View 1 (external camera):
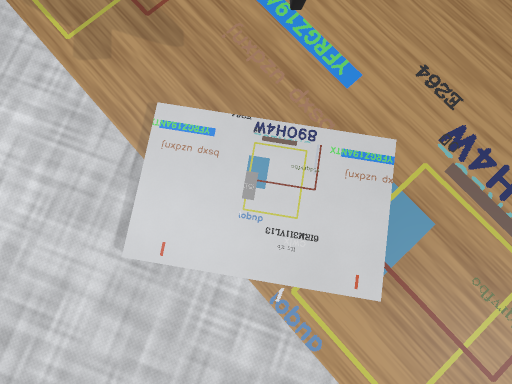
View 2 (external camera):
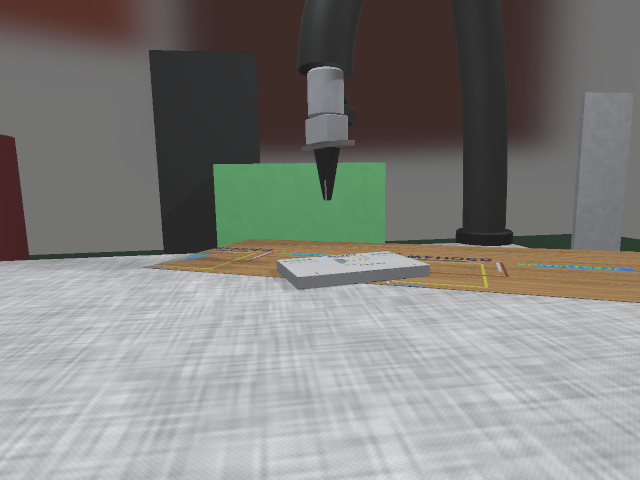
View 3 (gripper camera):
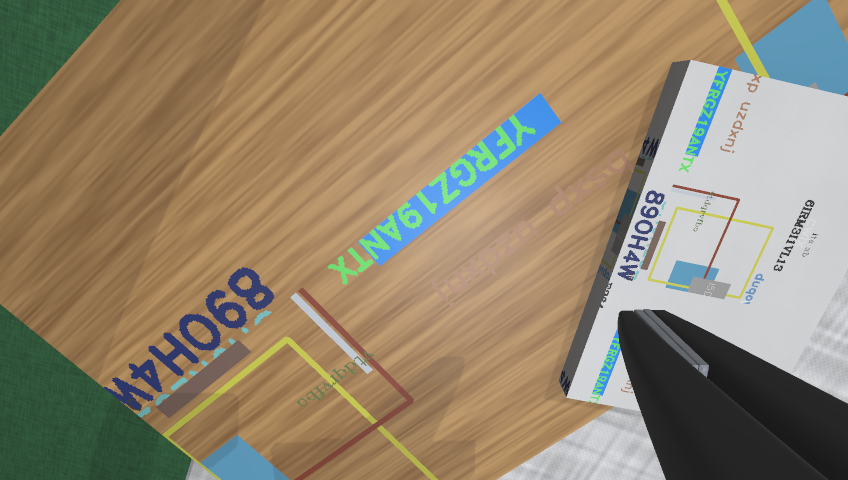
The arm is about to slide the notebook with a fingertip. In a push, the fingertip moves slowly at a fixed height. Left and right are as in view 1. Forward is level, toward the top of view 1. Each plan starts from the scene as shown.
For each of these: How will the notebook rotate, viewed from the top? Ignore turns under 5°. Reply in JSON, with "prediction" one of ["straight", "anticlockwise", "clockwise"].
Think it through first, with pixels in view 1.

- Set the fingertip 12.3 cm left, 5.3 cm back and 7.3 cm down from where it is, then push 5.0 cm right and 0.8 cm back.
Center of mass: (262, 198)
Path: (82, 168) to (163, 181)
The line of the push goes through the center of mass.
That leaves almost no lever to turn it.
Answer: {"prediction": "straight"}

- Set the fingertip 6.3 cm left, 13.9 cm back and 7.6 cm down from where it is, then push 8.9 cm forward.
Center of mass: (262, 198)
Path: (175, 313) to (180, 165)
Looking along the push, its line passes 5.2 cm left of the center of mass.
Pushing on the left turns it clockwise.
Answer: {"prediction": "clockwise"}

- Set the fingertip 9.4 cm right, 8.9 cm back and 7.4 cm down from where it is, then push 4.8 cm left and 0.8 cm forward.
Center of mass: (262, 198)
Path: (439, 227) to (358, 213)
The line of the push goes through the center of mass.
That leaves almost no lever to turn it.
Answer: {"prediction": "straight"}

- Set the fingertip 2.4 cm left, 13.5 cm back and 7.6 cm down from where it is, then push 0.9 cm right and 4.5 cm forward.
Center of mass: (262, 198)
Path: (242, 306) to (257, 227)
The line of the push goes through the center of mass.
That leaves almost no lever to turn it.
Answer: {"prediction": "straight"}

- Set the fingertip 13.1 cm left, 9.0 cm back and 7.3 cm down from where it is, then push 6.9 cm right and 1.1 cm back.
Center of mass: (262, 198)
Path: (63, 228) to (177, 248)
Looking along the push, its line passes 3.8 cm right of the center of mass.
Pushing on the right turns it counterclockwise.
Answer: {"prediction": "anticlockwise"}

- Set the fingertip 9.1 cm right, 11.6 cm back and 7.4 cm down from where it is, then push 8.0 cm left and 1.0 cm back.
Center of mass: (262, 198)
Path: (437, 273) to (301, 291)
Looking along the push, its line passes 5.7 cm left of the center of mass.
Pushing on the left turns it clockwise.
Answer: {"prediction": "clockwise"}
